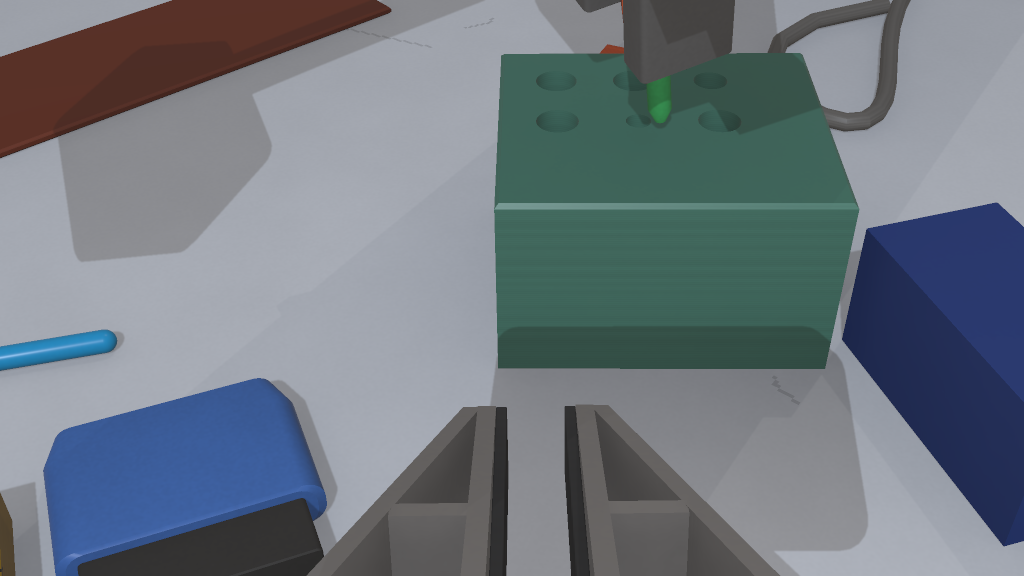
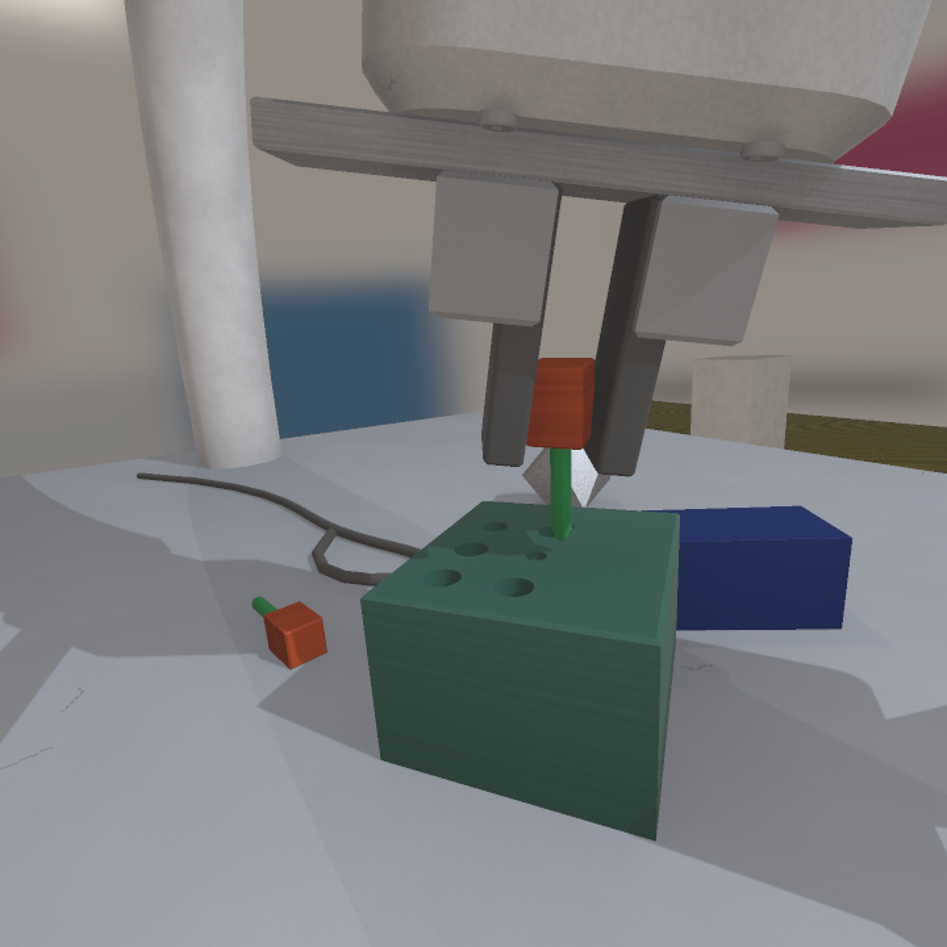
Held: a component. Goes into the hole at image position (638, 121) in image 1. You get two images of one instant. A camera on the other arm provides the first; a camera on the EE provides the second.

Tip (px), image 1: [660, 119]
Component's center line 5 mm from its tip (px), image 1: [659, 95]
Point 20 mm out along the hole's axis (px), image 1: [645, 16]
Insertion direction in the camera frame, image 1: [0.01, 0.77, 0.63]
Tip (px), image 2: [561, 538]
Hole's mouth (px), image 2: [536, 555]
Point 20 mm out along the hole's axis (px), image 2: [532, 459]
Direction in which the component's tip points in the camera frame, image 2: [0.07, 0.93, 0.36]
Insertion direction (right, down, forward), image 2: [0.06, 0.97, 0.25]
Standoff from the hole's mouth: 2.9 mm
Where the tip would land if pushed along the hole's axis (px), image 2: [561, 551]
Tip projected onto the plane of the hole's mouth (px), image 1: [659, 134]

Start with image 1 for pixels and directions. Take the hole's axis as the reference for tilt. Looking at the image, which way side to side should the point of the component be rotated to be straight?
Left

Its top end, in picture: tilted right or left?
left

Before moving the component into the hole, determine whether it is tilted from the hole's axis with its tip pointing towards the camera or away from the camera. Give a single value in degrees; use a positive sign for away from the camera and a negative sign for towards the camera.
3.3

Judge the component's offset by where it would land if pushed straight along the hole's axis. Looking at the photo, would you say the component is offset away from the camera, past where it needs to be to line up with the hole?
No

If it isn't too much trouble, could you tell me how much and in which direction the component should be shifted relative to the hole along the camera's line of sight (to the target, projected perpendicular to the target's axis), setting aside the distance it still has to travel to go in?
4.0 mm away from the camera

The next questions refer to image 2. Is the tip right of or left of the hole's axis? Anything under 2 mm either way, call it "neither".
Right

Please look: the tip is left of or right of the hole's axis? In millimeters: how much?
5.2 mm right
